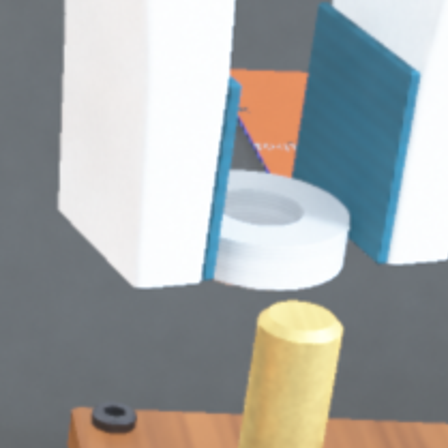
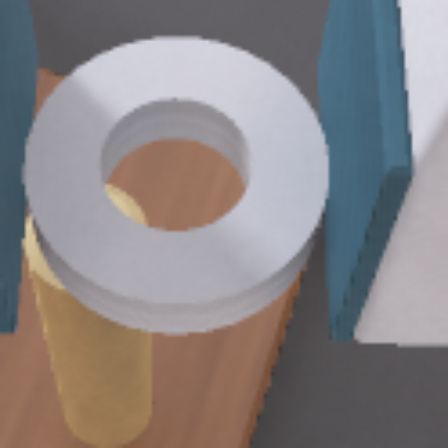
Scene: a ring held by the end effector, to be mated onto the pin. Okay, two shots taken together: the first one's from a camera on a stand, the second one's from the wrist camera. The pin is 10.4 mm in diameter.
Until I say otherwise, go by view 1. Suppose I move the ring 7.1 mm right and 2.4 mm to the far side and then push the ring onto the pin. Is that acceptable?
Yes. It's already straight, so go ahead.
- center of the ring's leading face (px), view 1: (252, 251)
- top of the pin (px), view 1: (301, 316)
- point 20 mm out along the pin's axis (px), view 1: (326, 164)
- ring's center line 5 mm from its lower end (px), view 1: (258, 213)
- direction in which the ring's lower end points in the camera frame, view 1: [-0.10, 0.84, 0.53]
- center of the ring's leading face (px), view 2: (175, 200)
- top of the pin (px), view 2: (85, 230)
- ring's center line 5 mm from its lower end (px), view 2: (175, 168)
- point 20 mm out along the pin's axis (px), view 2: (68, 100)
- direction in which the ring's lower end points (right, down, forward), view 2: [0.03, 0.46, 0.89]
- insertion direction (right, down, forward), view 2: [0.03, 0.46, 0.89]
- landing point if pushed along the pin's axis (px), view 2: (174, 249)
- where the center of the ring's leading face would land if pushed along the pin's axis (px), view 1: (242, 315)
